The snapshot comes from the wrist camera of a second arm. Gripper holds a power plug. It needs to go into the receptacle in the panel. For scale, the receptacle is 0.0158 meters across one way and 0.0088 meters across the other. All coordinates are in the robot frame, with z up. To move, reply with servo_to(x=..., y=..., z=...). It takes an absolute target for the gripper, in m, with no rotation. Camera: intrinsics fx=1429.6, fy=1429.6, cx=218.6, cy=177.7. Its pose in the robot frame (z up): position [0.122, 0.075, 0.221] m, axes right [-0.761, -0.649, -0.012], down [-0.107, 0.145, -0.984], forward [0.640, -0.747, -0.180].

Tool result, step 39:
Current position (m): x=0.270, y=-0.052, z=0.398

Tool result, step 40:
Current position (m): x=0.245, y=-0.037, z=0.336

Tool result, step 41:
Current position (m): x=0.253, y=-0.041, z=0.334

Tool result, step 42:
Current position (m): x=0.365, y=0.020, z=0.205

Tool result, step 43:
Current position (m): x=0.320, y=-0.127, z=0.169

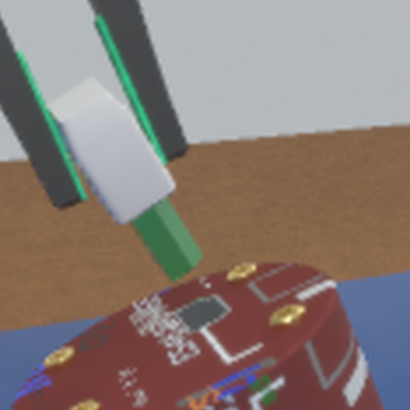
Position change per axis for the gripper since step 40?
x=0.075, y=-0.090, z=-0.167
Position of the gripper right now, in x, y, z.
x=0.320, y=-0.127, z=0.169
